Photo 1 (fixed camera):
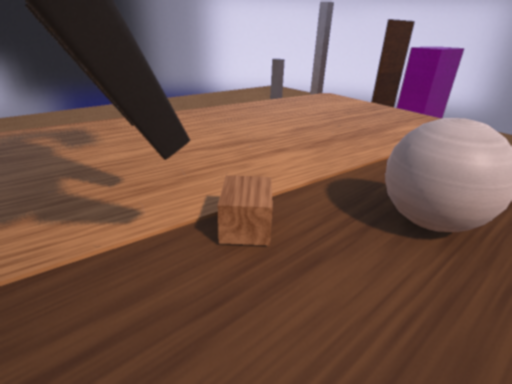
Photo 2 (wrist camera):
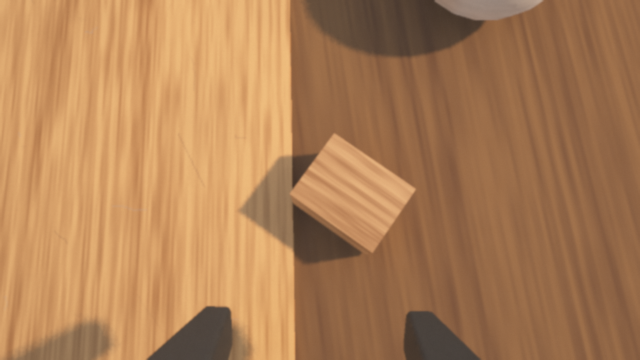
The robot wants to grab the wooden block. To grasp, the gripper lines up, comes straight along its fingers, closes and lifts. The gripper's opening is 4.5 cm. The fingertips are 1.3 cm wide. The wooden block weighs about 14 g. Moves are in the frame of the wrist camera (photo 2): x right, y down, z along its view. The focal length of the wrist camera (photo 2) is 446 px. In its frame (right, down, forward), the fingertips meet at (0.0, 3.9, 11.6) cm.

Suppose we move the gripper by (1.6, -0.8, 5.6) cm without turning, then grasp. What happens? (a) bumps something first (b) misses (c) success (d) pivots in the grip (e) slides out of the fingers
e

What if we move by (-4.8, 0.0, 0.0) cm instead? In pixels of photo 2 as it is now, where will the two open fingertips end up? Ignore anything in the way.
(49, 325) and (221, 329)

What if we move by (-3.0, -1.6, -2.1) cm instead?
(73, 285) and (283, 290)

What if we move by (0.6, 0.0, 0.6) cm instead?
(257, 318) and (422, 322)

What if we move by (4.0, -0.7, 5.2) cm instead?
(364, 263) and (484, 265)
